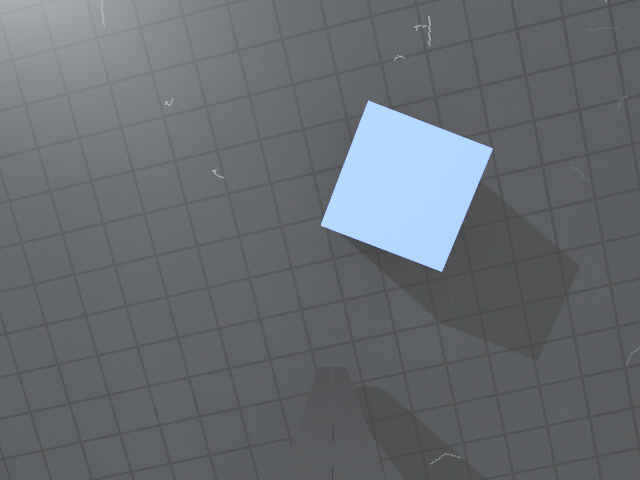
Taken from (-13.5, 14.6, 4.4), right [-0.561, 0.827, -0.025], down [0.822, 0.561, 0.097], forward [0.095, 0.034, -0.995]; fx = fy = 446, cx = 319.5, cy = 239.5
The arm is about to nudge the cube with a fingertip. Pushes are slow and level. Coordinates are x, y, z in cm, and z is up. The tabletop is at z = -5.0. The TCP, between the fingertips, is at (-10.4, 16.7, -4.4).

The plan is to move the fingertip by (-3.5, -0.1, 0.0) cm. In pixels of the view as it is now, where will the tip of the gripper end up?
(428, 230)

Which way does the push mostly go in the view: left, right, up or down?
up

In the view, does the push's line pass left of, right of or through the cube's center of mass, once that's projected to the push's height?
Right of it

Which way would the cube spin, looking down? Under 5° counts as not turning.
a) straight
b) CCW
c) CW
b
